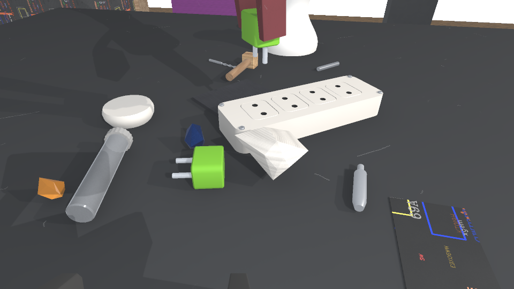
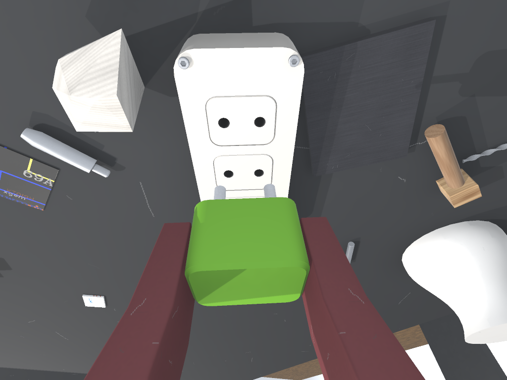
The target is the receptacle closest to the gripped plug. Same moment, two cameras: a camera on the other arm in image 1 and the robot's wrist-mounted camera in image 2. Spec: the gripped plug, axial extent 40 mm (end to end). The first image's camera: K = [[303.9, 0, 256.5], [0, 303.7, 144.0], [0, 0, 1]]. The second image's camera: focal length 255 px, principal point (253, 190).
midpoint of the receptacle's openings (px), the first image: (259, 109)
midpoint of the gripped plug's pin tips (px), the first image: (259, 59)
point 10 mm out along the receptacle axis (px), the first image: (259, 100)
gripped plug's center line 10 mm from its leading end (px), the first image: (260, 48)
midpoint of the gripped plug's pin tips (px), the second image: (244, 187)
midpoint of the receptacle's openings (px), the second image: (241, 122)
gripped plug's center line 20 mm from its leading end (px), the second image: (246, 229)
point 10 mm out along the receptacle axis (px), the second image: (242, 132)
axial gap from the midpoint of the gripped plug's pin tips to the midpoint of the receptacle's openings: 50 mm
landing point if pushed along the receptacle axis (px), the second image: (242, 122)
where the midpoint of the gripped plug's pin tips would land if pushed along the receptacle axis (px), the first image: (259, 109)
